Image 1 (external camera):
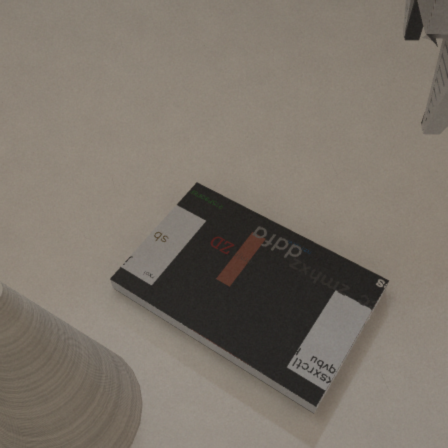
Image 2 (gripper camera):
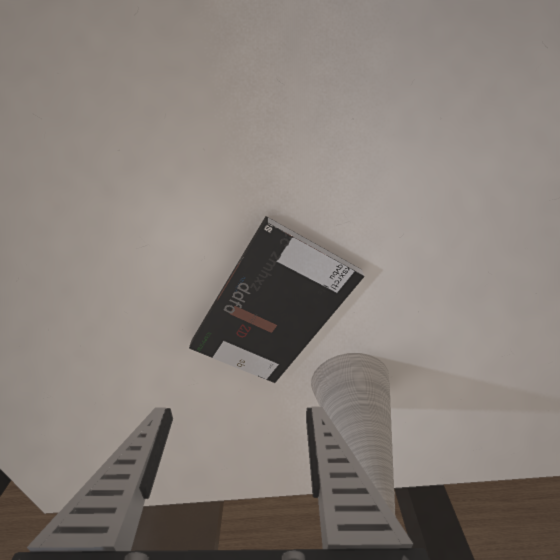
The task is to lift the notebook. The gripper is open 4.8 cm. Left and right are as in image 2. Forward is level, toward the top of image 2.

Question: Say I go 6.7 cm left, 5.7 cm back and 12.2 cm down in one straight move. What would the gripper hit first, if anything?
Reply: Nothing
